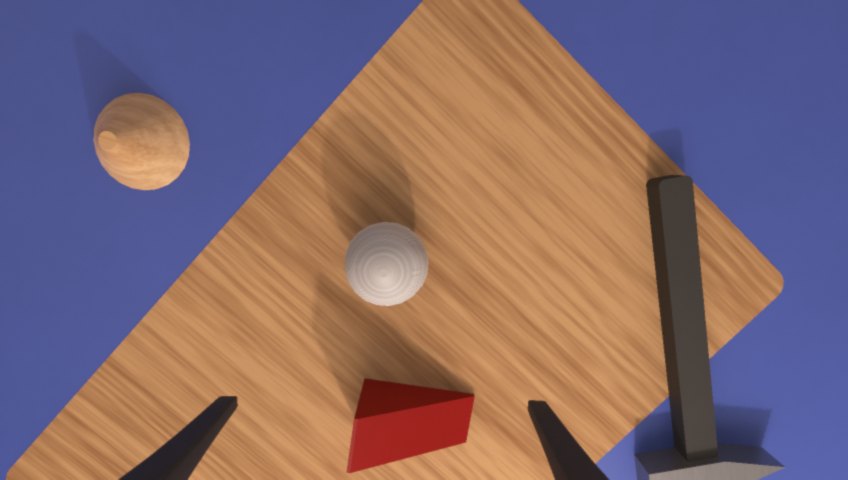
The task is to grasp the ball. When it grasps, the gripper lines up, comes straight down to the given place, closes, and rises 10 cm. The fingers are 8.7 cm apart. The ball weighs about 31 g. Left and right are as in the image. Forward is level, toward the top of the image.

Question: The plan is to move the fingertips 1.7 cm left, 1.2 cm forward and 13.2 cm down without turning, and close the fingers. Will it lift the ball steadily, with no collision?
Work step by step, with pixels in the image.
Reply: Open fingertips: [293, 265] and [447, 268]
Their height above the table: 1.8 cm
Way in: clear.
The fingers overlap it by 2.8 cm from their tips.
Width at the pads: 4.5 cm
Once gripped, the pads press on it about 10° from head-on.
Weight: about 31 g
Center of mass: [386, 263], 0.3 cm horizontally from the middle of where it's gripped
The pads can hold that.
Answer: Yes.
